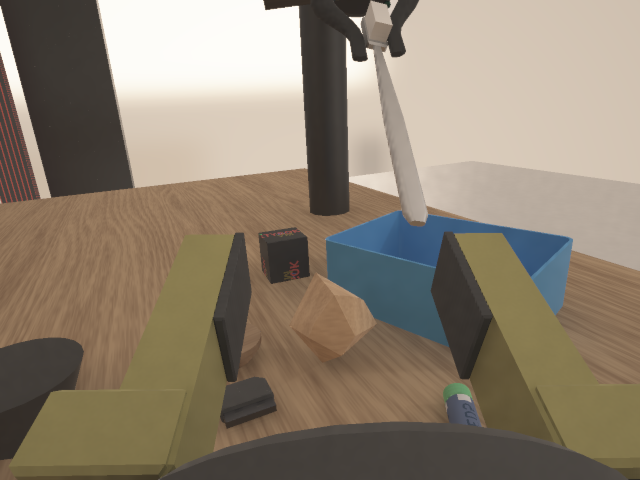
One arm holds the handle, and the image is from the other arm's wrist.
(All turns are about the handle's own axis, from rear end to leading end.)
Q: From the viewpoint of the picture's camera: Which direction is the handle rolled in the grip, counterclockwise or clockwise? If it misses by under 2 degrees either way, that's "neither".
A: clockwise
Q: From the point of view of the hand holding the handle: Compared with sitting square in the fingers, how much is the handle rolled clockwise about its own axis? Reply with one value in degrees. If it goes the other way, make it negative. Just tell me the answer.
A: -21
